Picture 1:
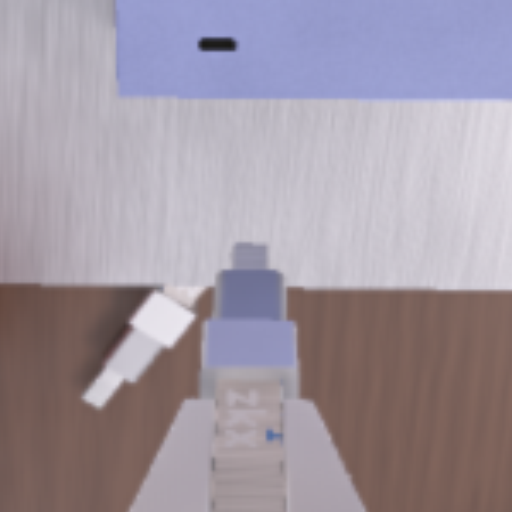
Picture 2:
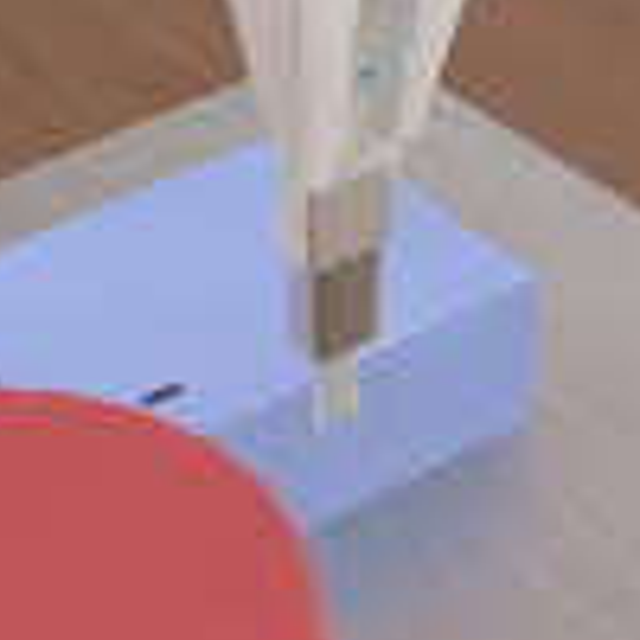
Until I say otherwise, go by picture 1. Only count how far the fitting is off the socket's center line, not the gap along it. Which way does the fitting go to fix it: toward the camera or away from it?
Toward the camera, 25.6 mm.

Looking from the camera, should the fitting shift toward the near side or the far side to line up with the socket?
Near side

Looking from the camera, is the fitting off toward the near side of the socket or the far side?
Far side

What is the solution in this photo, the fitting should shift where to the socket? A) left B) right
A

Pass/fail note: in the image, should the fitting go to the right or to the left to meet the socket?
To the left
